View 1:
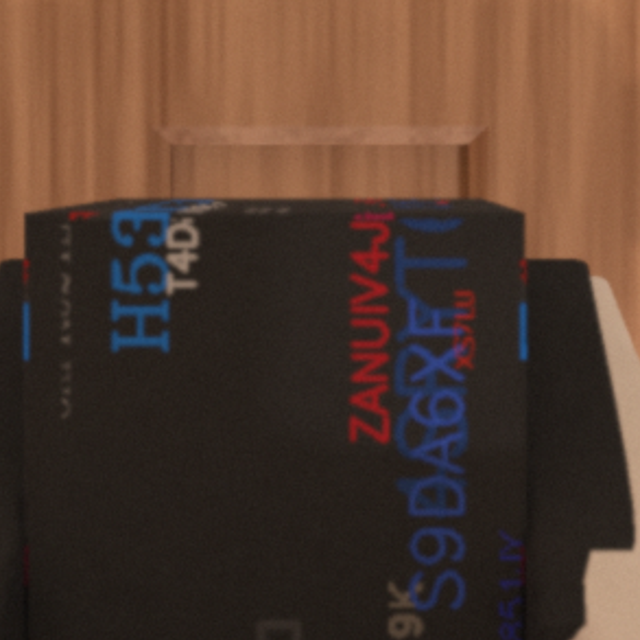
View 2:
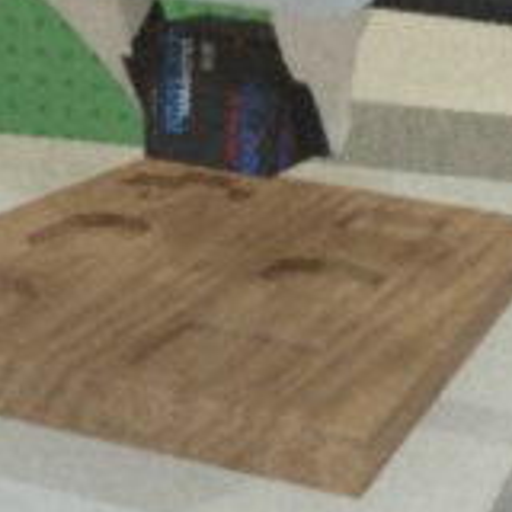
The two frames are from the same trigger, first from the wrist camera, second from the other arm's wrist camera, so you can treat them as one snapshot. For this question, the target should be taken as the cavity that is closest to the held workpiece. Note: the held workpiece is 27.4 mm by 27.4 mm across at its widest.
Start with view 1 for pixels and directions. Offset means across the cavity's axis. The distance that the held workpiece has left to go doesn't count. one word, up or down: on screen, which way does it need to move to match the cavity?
up
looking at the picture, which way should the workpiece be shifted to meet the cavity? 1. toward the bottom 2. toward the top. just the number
2
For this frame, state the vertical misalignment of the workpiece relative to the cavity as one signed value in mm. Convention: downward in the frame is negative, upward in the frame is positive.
-1.3 mm
